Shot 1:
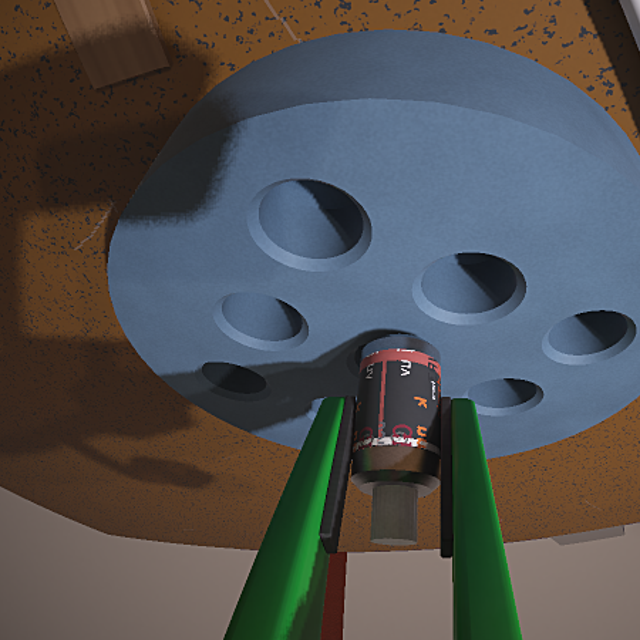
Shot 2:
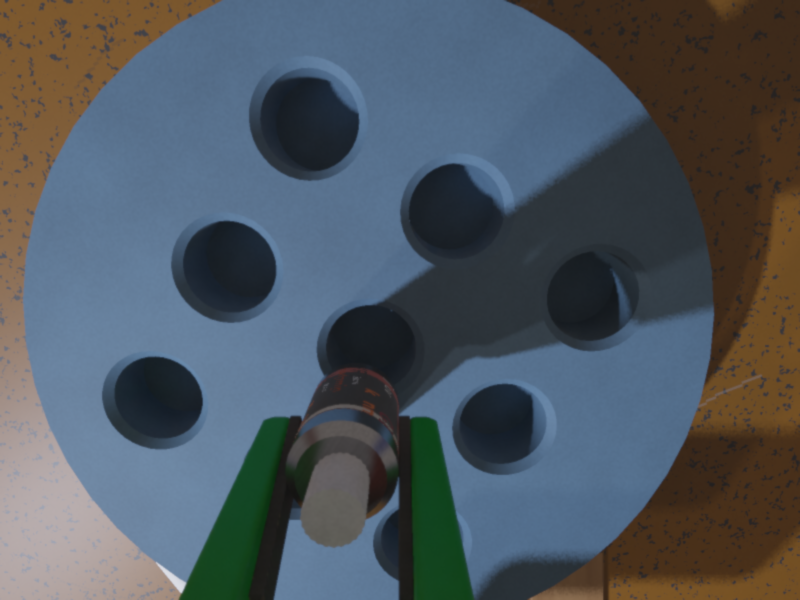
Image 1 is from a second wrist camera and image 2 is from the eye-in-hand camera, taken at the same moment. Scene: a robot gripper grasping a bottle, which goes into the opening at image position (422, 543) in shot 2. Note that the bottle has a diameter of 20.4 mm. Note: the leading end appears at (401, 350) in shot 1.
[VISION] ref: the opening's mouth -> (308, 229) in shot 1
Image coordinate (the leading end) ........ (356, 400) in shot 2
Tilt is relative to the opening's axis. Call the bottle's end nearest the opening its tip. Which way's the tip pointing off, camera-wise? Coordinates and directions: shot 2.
Away from the camera.
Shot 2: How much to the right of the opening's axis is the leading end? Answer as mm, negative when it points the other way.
-18
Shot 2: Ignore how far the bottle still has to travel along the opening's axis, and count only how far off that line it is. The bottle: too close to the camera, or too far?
Too close
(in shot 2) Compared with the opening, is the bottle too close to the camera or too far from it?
Too close
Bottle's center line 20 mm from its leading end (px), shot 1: (397, 422)
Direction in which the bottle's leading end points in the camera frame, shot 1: [0.00, -0.80, 0.60]
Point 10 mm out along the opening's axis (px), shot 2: (424, 570)
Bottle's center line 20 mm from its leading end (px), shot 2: (349, 437)
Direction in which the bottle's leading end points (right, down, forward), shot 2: [0.00, -0.20, 0.98]
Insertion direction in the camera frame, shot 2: [0.00, -0.23, 0.97]
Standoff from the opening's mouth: 2 mm
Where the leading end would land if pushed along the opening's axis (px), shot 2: (357, 397)
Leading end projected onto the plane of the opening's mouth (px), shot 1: (401, 343)
